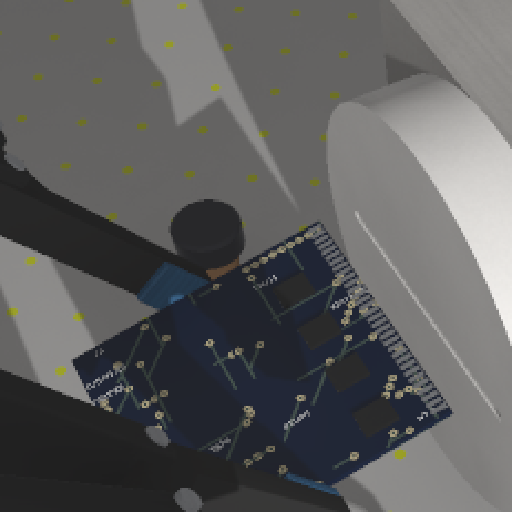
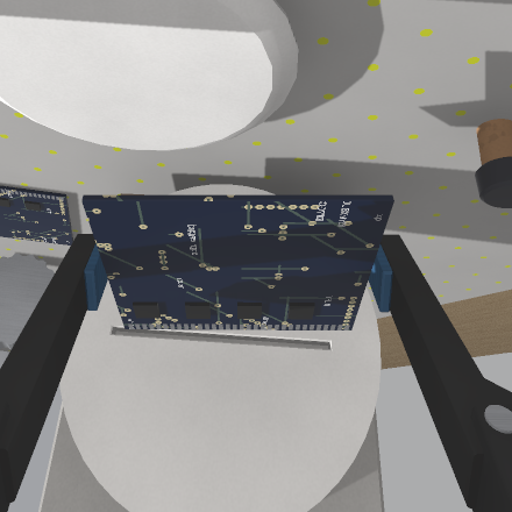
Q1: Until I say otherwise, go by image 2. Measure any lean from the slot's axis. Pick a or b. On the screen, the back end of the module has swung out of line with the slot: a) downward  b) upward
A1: b

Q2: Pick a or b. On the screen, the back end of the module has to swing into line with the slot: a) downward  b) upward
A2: a

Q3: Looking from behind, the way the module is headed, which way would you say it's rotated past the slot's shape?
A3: Counterclockwise.

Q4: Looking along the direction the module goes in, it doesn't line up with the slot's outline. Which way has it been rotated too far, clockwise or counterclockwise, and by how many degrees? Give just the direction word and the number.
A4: counterclockwise 3.5

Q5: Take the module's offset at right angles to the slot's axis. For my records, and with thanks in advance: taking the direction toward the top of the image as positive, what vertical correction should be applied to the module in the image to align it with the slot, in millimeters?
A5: -1 mm

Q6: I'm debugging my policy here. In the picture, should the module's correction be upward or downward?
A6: Downward

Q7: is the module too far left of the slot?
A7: no
